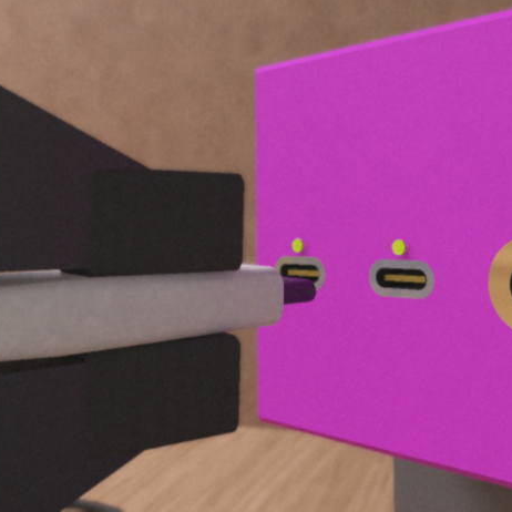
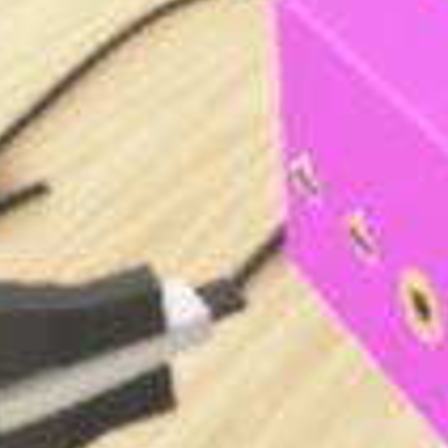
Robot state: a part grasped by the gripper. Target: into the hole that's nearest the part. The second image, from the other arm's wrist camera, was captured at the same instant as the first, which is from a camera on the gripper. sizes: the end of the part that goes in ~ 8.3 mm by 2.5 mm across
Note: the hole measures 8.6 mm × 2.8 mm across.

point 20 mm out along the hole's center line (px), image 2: [246, 280]
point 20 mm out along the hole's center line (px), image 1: [293, 286]
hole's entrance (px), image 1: [400, 278]
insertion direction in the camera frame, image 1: [0.76, 0.02, 0.65]
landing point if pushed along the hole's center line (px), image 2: [366, 246]
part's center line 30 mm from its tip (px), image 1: [67, 309]
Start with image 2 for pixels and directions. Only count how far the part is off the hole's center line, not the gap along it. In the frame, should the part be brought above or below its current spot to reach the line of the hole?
Above
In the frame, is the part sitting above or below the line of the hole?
Below
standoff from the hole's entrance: 22.6 mm
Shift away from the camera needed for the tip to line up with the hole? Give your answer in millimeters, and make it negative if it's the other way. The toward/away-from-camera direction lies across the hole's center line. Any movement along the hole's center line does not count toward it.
1.4
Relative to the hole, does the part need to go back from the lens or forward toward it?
Back from the lens, 1.4 mm.
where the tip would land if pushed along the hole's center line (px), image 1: [411, 279]
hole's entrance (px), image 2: [361, 241]
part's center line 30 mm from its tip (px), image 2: [50, 371]
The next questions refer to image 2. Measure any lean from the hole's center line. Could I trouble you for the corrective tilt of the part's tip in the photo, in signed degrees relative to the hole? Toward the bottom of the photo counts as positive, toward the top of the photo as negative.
+4°
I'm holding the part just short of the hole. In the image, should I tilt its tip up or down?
Down
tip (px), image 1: [288, 288]
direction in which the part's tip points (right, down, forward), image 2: [0.76, -0.34, 0.55]
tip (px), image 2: [235, 292]
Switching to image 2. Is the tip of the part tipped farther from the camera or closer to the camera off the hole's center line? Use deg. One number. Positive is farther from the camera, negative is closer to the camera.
4
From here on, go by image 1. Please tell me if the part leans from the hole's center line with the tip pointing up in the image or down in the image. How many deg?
up, 1°
